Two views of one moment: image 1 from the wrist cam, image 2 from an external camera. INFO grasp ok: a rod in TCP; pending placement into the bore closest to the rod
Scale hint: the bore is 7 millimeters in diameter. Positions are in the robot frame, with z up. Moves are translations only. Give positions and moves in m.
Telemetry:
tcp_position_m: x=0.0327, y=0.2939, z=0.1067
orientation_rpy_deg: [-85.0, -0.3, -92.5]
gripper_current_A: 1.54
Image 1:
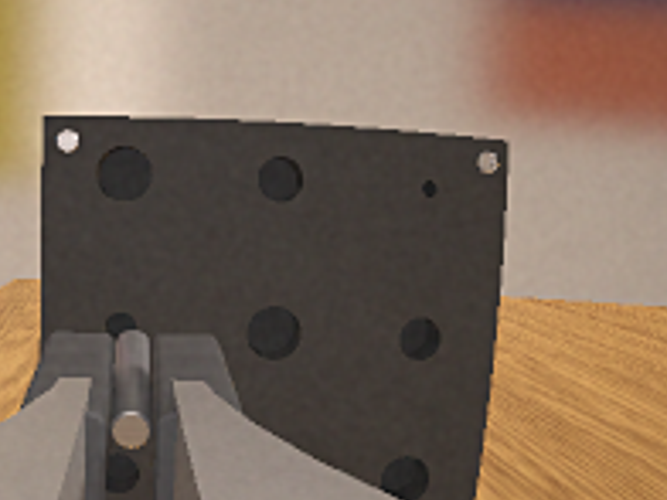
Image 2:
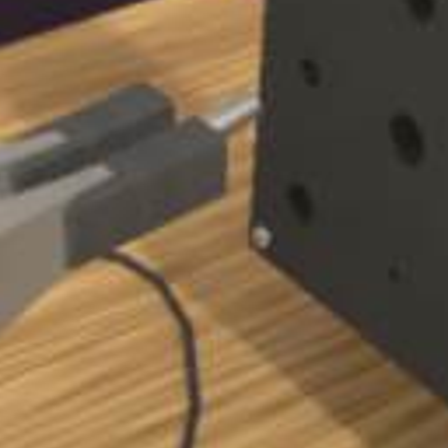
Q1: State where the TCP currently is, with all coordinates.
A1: x=0.0327, y=0.2939, z=0.1067
